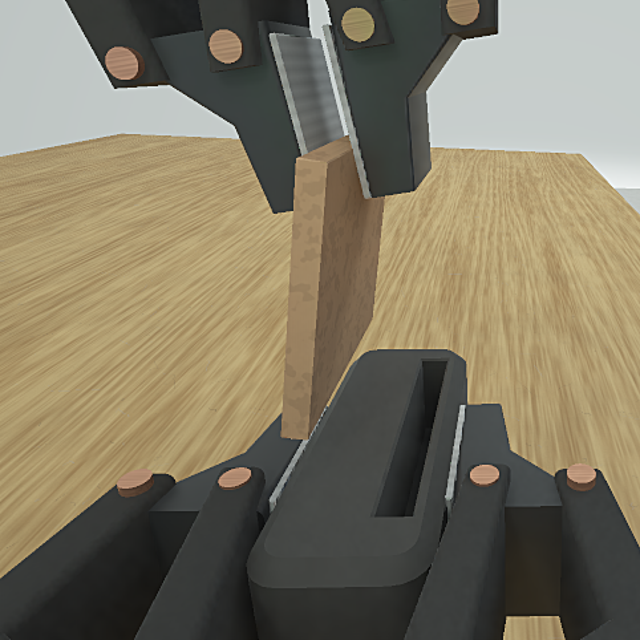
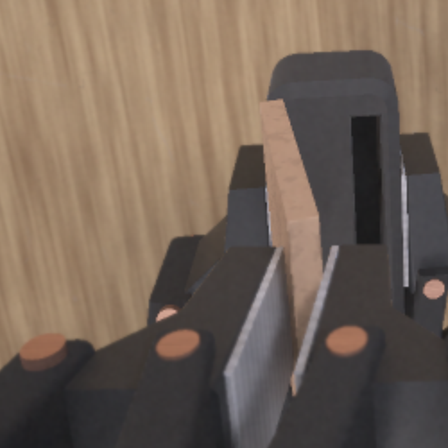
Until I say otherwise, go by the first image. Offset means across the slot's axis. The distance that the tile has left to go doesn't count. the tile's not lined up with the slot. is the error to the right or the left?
to the left
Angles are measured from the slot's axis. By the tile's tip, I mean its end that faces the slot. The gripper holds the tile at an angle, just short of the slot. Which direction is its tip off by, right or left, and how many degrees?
Left, 9 degrees
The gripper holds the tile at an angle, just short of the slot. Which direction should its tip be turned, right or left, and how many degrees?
Right, 9 degrees
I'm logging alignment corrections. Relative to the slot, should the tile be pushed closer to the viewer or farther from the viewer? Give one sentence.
It should be pushed closer to the viewer.
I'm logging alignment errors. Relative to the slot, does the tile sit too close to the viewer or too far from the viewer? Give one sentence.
It sits too far from the viewer.
